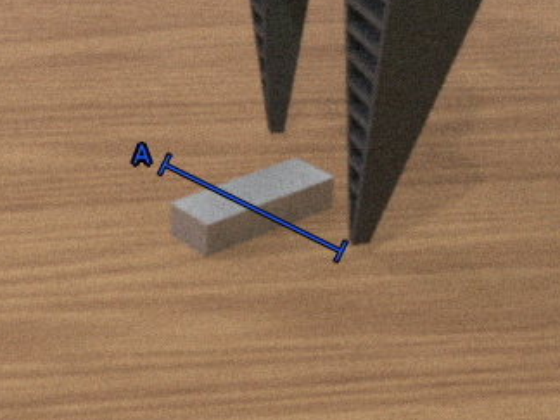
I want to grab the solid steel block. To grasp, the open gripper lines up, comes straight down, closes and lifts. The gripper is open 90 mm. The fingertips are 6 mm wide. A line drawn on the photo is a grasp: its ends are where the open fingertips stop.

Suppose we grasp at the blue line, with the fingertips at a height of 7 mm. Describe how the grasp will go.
It's held firmly, and lifts cleanly.
